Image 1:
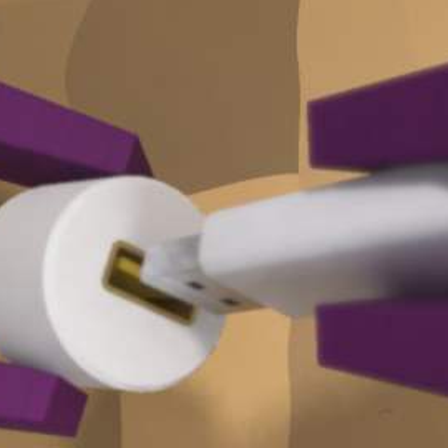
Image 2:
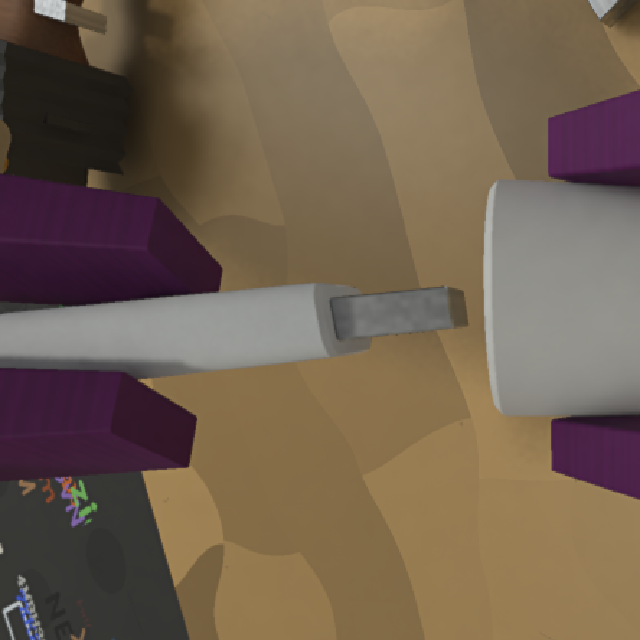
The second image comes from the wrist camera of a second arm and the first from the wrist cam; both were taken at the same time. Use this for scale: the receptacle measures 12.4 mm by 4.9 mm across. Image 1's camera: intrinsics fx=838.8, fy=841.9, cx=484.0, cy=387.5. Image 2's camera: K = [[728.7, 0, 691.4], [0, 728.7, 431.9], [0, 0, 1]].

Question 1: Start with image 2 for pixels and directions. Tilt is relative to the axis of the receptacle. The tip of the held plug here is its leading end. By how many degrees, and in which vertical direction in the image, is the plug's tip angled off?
7° up

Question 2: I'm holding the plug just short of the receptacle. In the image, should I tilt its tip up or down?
Down
